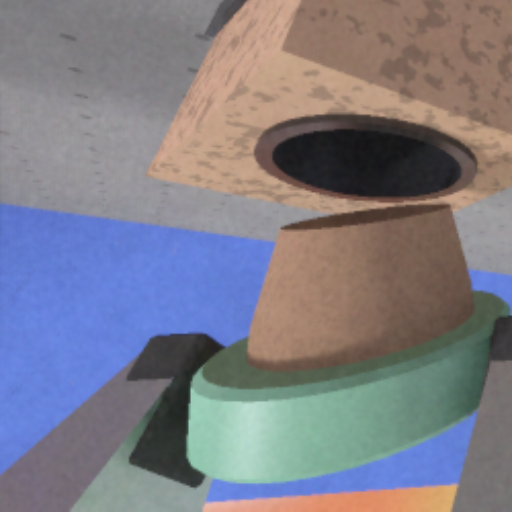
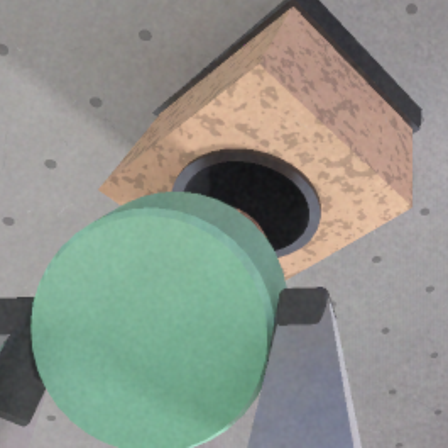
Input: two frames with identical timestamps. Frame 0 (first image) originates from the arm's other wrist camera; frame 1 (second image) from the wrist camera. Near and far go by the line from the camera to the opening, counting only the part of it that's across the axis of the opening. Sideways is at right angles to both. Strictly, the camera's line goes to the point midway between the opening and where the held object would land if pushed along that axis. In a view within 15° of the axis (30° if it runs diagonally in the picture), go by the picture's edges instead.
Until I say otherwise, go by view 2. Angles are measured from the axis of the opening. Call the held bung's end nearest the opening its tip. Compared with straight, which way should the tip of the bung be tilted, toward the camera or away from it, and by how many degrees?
Toward the camera, 23.1°
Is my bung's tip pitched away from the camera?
Yes.
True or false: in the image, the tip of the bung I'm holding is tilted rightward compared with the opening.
True
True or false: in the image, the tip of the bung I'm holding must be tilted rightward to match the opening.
False
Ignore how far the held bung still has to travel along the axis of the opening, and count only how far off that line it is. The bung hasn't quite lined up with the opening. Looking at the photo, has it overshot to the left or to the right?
It has overshot to the left.
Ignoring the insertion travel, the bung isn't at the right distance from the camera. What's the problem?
It's too far from the camera.
